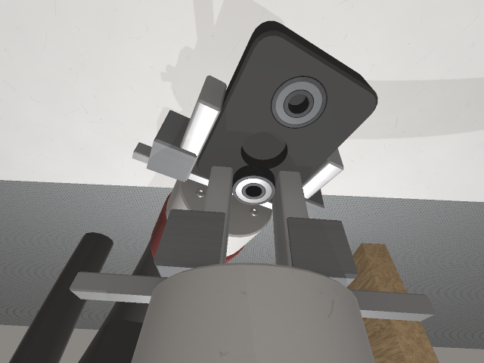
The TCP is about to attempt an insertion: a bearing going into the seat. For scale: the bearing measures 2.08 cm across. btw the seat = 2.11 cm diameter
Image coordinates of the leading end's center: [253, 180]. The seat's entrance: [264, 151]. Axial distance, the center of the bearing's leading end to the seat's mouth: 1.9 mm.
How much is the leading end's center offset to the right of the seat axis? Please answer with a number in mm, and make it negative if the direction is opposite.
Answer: -5.0
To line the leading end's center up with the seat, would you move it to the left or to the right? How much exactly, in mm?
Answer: right, 5.0 mm
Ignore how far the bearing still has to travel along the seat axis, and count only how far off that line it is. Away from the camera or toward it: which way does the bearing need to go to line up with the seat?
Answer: toward
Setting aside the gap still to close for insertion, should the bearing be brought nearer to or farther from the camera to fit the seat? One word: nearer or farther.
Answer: nearer
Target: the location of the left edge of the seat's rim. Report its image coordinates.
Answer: [240, 152]
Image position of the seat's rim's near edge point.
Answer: [264, 131]
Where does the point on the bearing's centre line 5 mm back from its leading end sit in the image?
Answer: [253, 187]
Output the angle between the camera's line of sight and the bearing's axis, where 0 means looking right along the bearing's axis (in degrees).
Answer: 44 degrees
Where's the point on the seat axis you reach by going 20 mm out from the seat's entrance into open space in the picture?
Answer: [265, 183]
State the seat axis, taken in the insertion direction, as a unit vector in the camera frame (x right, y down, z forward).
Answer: [0.04, -0.70, 0.71]
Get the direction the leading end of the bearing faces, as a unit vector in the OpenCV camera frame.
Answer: [0.04, -0.70, 0.71]
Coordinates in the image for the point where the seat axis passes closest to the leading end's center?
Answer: [264, 154]
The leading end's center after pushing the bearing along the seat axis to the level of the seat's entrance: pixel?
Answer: [253, 177]
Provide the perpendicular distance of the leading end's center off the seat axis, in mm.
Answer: 16.9 mm
